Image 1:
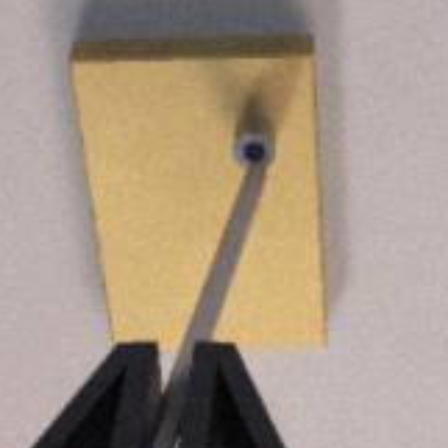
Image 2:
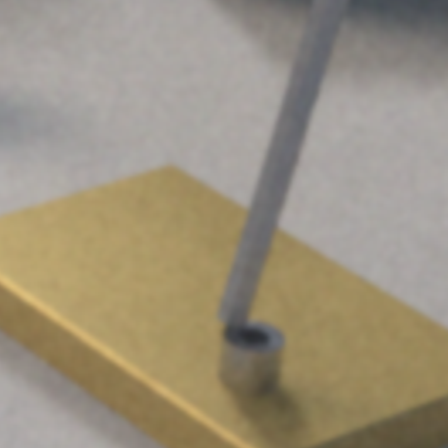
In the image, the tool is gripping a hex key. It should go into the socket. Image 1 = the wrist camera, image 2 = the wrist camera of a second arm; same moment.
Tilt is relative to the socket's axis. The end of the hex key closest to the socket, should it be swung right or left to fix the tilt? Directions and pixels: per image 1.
It should be swung left.
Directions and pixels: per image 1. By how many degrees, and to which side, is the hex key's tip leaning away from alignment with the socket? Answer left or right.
7 degrees, right
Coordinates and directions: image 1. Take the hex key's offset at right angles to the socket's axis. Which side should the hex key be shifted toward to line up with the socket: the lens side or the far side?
the lens side
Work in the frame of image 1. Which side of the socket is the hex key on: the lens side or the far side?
the far side
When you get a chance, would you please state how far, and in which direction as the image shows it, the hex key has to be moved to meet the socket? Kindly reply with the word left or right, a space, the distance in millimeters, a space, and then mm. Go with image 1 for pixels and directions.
left 0.7 mm
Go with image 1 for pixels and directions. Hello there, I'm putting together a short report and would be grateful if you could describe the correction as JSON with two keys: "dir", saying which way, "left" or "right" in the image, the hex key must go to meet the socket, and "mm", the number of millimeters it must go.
{"dir": "left", "mm": 0.7}
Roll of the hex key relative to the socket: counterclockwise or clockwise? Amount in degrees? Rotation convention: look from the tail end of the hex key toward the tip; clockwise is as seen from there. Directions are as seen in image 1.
Unclear from this view: somewhere between 6 degrees clockwise and 26 degrees counterclockwise. I'd look again from closer, or from another side.
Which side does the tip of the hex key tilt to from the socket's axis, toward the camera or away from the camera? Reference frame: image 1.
Away
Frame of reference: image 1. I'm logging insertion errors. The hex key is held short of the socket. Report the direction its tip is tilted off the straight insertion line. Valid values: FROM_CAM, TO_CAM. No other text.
FROM_CAM
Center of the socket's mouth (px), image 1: (254, 152)
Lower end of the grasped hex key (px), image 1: (258, 170)
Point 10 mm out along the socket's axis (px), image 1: (250, 192)
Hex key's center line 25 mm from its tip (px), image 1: (226, 258)
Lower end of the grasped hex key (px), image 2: (231, 321)
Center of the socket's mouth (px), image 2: (254, 336)
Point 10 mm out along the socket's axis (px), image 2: (266, 241)
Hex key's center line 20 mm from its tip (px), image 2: (288, 136)
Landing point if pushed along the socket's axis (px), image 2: (231, 324)
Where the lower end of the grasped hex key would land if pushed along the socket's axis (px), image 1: (258, 169)
